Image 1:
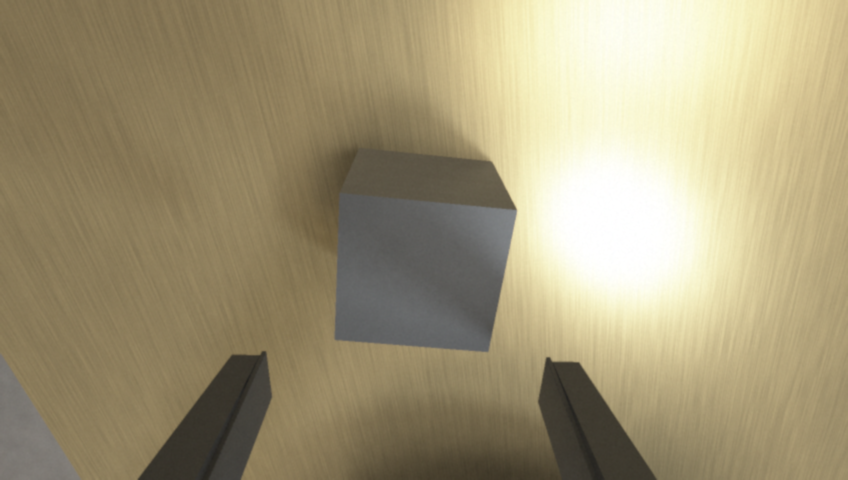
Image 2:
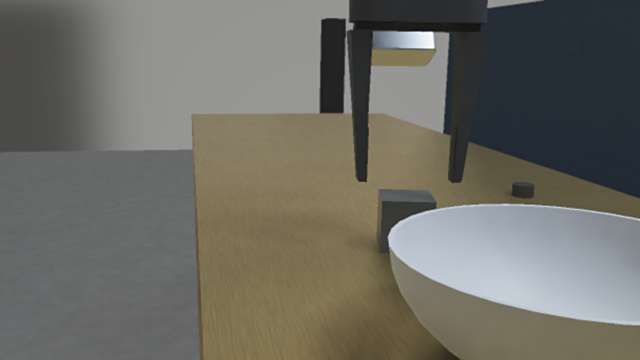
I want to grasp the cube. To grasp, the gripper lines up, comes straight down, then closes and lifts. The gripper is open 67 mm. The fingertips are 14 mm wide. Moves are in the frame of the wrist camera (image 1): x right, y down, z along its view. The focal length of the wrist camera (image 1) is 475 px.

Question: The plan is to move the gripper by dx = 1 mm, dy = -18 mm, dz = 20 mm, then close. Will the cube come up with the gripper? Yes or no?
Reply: Yes

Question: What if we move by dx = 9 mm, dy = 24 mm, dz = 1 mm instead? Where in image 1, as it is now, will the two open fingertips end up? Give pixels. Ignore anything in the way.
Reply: (307, 472) and (577, 476)

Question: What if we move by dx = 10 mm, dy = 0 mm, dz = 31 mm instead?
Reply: (335, 346) and (550, 350)

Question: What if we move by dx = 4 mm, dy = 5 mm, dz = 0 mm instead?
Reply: (286, 393) and (557, 398)

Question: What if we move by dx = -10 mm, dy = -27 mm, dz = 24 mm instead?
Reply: (263, 260) and (489, 266)

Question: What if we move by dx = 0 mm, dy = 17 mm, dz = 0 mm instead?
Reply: (269, 445) and (541, 450)
